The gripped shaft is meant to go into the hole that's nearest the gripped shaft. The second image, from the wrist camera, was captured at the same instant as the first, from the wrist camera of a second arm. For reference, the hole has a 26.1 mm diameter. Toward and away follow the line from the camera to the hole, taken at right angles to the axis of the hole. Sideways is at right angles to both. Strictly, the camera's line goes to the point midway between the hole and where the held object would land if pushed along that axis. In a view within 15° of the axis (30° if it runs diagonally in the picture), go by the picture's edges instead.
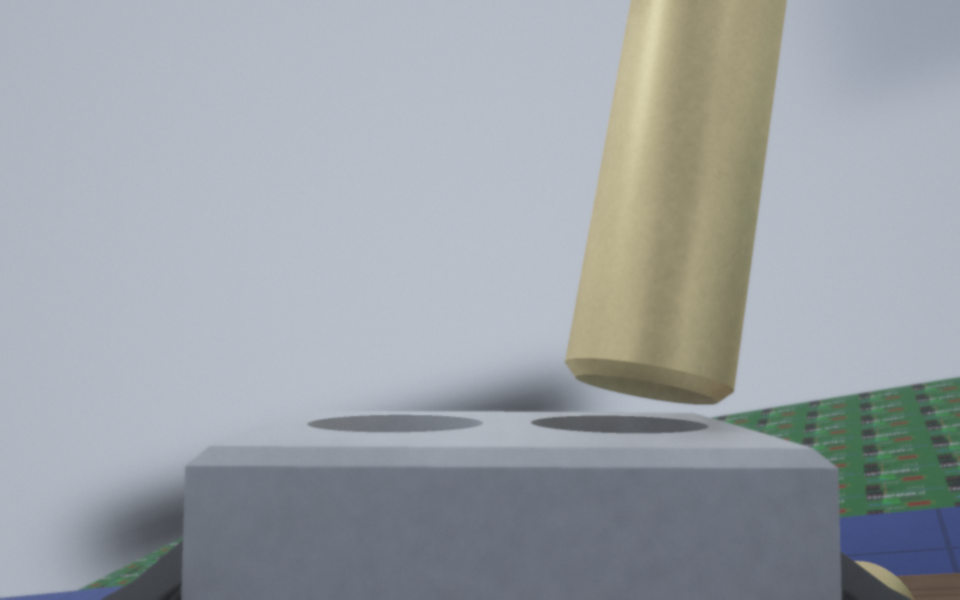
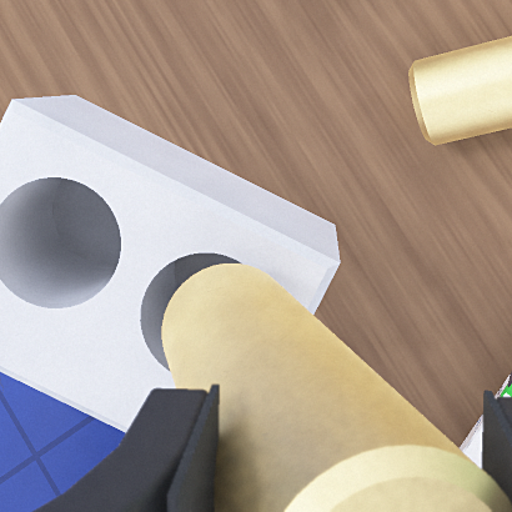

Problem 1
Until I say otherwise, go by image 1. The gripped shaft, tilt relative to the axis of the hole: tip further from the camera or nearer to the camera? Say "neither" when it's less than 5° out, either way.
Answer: nearer
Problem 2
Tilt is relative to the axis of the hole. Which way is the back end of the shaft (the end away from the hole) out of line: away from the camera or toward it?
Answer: Away from the camera
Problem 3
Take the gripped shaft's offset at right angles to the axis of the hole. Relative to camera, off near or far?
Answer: Far
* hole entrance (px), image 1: (617, 423)
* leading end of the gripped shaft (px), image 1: (645, 390)
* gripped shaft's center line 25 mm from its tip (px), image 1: (669, 235)
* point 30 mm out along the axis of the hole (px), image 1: (616, 224)
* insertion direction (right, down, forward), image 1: [0.00, 1.00, -0.06]
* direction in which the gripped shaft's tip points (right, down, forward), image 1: [-0.20, 0.96, -0.20]
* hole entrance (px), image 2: (206, 317)
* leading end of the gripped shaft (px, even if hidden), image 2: (227, 327)
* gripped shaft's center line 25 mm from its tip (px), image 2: (249, 361)
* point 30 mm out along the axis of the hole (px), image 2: (184, 364)
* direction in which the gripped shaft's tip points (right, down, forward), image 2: [-0.25, -0.03, 0.97]
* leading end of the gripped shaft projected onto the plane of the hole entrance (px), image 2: (230, 320)
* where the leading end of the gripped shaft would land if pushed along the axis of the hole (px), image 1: (645, 422)
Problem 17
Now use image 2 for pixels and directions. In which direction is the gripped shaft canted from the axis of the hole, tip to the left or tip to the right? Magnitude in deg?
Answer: 12° left
